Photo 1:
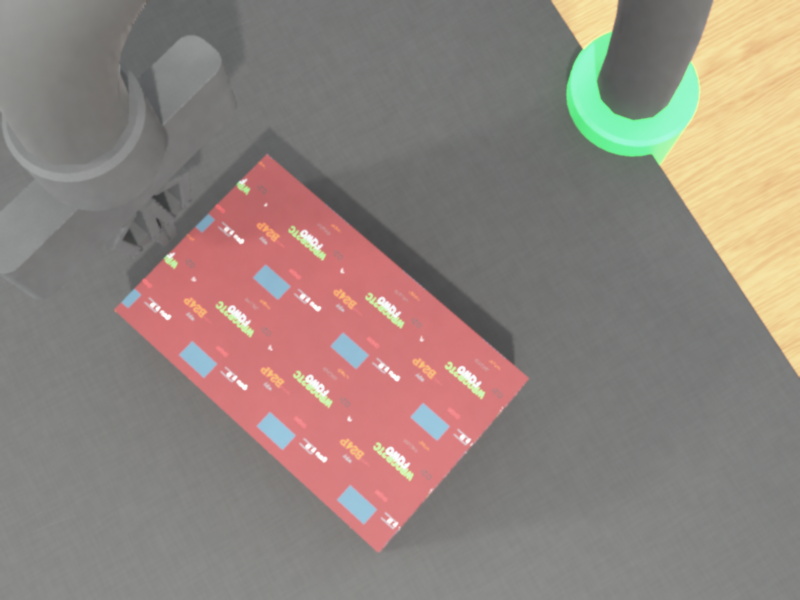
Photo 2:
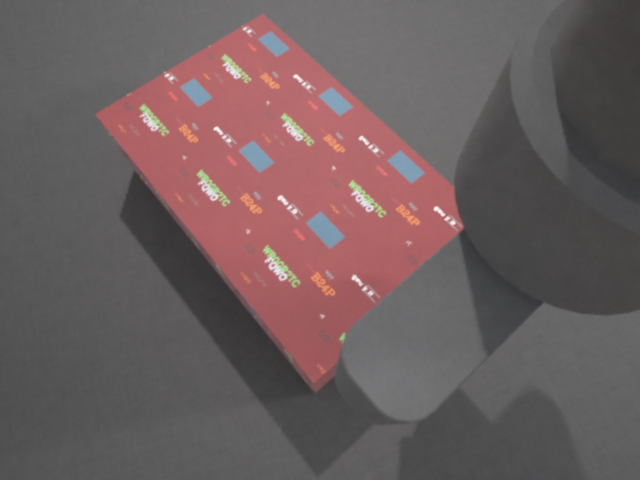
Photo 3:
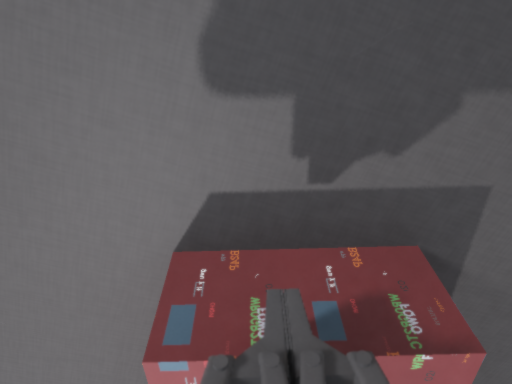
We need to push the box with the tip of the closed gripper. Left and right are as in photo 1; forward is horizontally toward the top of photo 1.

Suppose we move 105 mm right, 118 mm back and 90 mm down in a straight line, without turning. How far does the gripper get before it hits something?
About 10 mm
